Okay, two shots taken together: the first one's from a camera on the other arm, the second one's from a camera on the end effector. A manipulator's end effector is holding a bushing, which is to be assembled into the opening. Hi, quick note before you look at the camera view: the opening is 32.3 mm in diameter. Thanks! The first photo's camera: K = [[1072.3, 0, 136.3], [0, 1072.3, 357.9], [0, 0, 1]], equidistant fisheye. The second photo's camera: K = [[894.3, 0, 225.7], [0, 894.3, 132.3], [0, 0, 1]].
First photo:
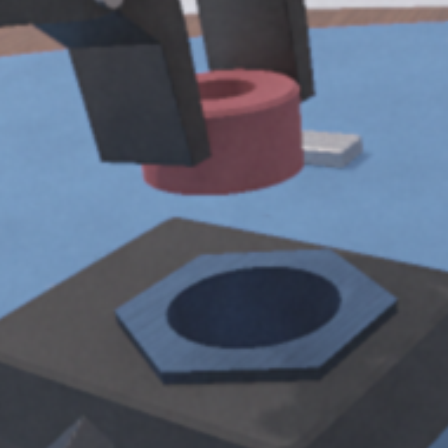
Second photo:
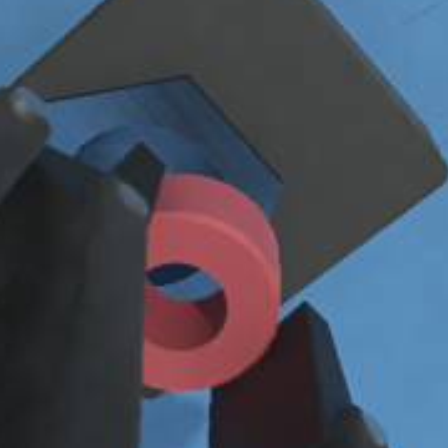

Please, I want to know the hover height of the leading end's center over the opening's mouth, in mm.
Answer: 23 mm
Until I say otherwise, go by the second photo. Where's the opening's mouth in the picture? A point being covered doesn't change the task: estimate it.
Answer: x=142, y=208
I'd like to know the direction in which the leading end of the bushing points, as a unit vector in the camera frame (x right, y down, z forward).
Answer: [0.04, -0.33, 0.94]
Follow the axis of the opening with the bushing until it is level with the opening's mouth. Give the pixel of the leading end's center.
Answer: x=198, y=206
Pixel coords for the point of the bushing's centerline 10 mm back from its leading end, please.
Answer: x=180, y=291
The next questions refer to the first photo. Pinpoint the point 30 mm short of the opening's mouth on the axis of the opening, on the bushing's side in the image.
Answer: x=234, y=149
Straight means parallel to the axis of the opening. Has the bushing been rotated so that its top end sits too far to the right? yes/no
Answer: yes
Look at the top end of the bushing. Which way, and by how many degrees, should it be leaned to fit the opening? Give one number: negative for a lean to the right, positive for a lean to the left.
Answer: +2°
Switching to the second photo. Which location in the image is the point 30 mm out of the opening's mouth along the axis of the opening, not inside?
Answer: x=114, y=281
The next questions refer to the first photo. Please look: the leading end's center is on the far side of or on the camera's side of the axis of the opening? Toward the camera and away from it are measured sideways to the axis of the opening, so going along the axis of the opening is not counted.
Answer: Far side
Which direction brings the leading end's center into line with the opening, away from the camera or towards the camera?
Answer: Towards
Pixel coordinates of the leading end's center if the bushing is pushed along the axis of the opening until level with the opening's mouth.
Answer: x=237, y=282
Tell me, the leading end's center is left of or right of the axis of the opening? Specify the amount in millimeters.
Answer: Left, 2 mm
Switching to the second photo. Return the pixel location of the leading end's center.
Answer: x=186, y=260
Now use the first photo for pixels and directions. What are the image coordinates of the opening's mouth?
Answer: x=253, y=304
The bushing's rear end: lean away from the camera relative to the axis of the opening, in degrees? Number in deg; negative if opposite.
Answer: 1
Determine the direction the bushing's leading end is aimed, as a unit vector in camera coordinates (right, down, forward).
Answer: [0.12, 0.87, 0.47]
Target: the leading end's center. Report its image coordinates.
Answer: x=223, y=167
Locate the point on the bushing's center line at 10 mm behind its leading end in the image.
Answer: x=218, y=114
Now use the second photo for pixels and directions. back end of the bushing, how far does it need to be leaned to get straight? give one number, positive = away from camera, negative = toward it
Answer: -2°
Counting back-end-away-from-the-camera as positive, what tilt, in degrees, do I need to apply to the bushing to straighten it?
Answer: -2 degrees
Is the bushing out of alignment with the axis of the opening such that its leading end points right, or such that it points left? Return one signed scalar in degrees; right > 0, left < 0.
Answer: -1
